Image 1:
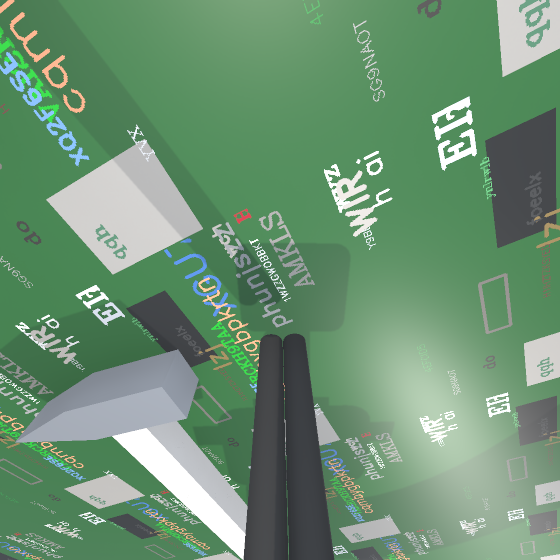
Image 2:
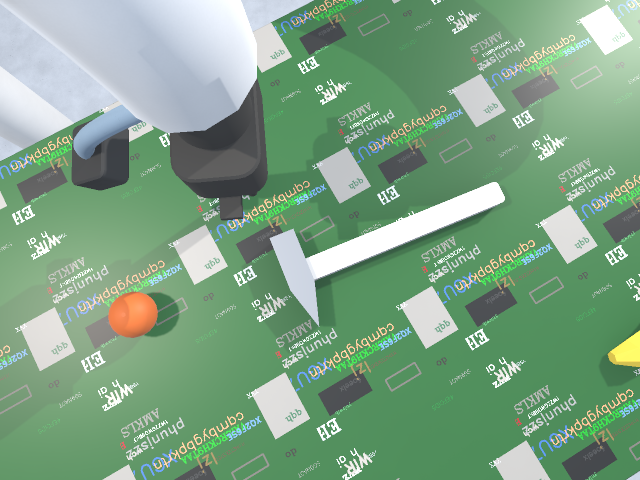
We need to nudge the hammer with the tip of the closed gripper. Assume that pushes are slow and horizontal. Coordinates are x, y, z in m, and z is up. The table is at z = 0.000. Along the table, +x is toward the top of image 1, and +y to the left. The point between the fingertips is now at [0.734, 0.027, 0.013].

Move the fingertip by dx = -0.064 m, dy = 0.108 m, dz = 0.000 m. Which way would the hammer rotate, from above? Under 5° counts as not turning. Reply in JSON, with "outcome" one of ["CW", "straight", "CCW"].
{"outcome": "CCW"}

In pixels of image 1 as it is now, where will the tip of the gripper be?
[98, 426]

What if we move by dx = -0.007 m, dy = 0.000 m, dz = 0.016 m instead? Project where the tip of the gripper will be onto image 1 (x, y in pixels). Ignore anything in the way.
[283, 377]

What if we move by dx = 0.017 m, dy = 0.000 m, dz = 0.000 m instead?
[283, 312]
